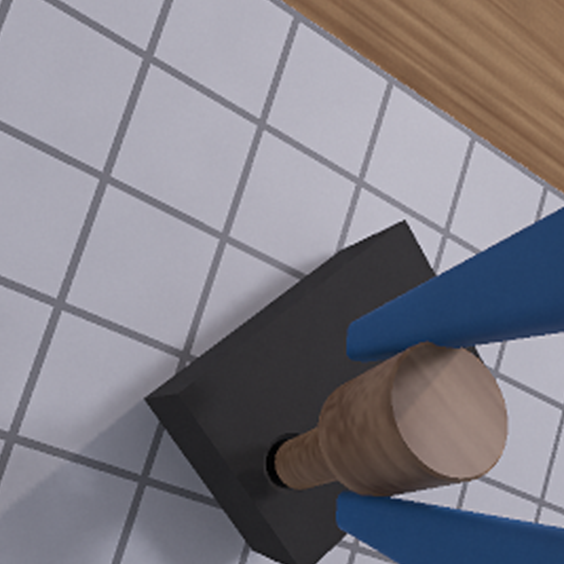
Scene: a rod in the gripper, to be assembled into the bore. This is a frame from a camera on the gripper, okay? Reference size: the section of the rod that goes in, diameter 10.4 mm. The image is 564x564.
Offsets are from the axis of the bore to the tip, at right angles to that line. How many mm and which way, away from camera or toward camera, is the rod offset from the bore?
1 mm toward the camera.
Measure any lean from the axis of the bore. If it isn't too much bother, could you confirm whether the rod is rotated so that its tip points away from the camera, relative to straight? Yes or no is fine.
Yes
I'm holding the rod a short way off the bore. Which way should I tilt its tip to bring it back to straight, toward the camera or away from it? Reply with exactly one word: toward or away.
toward
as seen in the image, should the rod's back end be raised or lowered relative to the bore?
it should be lowered.
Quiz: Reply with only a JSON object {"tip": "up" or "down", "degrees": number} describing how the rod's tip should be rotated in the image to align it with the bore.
{"tip": "up", "degrees": 12.9}
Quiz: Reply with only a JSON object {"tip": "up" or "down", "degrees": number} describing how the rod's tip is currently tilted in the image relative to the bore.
{"tip": "down", "degrees": 12.9}
